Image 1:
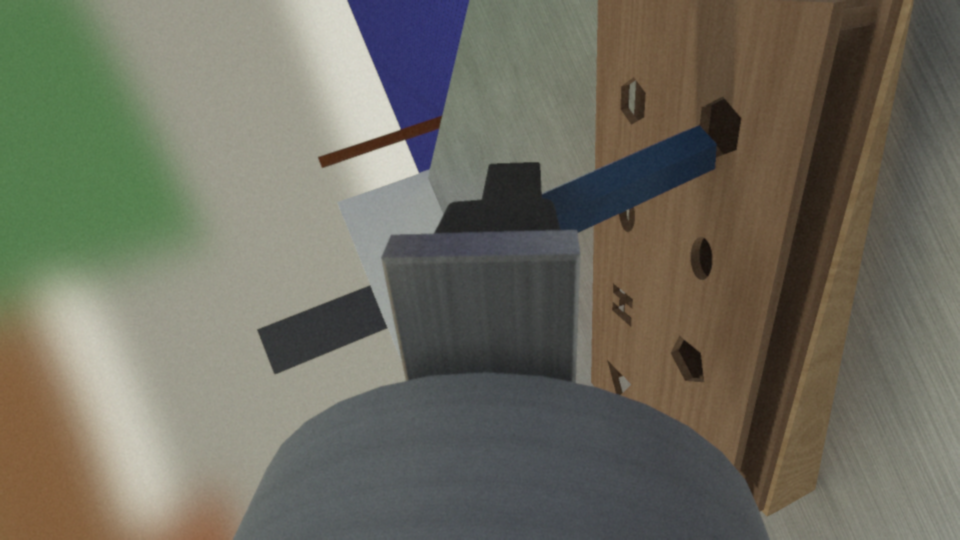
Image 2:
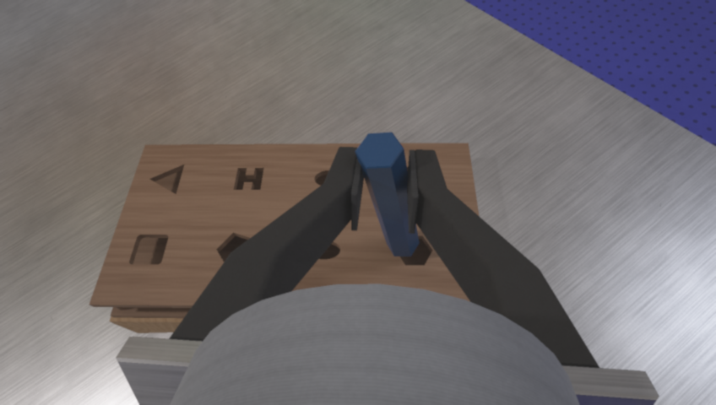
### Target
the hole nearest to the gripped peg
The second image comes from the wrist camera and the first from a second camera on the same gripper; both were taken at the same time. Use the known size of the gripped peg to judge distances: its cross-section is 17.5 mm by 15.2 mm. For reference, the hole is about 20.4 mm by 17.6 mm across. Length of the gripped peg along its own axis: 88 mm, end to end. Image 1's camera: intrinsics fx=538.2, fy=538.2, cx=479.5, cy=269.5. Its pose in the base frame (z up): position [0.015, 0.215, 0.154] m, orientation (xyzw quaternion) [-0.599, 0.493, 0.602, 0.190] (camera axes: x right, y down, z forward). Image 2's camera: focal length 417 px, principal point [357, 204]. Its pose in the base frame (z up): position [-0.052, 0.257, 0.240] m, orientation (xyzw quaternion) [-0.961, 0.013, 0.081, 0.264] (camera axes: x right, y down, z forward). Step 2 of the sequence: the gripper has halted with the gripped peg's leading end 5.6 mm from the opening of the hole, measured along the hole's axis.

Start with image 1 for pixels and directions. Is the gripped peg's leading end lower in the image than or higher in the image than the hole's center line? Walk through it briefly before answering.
Tip at [699, 149], hole at [718, 128]
Gap along the axis ≈ 5.6 mm
Pushed straight in, it lands at [713, 146]
Its miss has a component of 16.4 px down in the image
Scale that way ≈ 3.06 px/mm
Offset = 16.4 / 3.06 = 5.4 mm
Answer: Lower

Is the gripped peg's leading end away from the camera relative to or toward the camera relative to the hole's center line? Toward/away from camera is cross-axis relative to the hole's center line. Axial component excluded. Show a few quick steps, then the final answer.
Image 1: tip at [699, 149], hole at [718, 128]
Image 2: tip at [402, 243], hole at [414, 250]
Let g be the gap along the axis, d the offset away from image 1's camera, and s the offset downward in image 1
s ≈ 5.4 mm
In image 1 it looks 6.6 mm out along the axis: 0.74 g + 0.67 d - 0.01 s = 6.6
In image 2 it looks -6.5 mm across the axis (right is positive): -0.59 d - 0.8 s = -6.5
Solving: g = 5.6 mm, d = 3.7 mm
Answer: Away

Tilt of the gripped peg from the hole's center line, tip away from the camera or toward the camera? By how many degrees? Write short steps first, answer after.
If it were straight, the gripped peg would be seen about 50° from end-on
It's seen about 52° from end-on
Its back end leans 52 - 50 = 2° away from the camera, so its tip points toward the camera
Answer: 2° toward

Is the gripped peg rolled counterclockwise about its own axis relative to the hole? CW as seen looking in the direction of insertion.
No

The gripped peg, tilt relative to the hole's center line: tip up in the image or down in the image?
Up

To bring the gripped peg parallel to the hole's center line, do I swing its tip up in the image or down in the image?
Down
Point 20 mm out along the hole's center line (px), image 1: [667, 139]
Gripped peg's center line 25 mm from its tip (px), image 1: [638, 177]
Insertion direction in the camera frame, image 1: [0.93, -0.26, 0.27]
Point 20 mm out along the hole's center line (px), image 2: [417, 233]
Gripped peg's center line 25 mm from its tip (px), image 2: [397, 223]
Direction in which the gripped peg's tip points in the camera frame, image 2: [0.19, 0.46, 0.87]
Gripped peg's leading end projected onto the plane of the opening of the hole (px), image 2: [402, 247]
